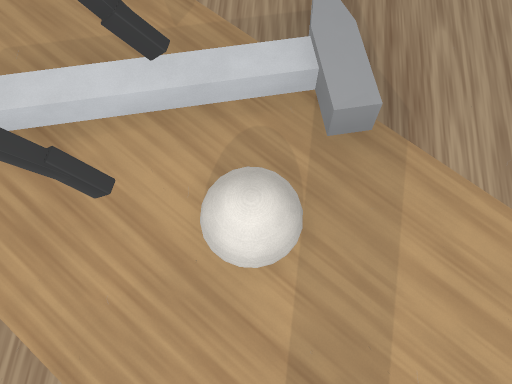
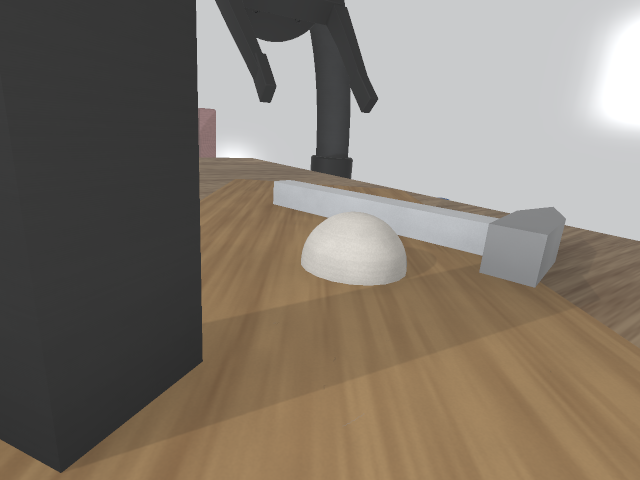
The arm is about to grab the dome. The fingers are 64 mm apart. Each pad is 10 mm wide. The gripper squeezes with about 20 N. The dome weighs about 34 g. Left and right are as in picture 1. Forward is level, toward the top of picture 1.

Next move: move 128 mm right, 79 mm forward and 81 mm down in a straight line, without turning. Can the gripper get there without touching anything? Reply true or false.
false
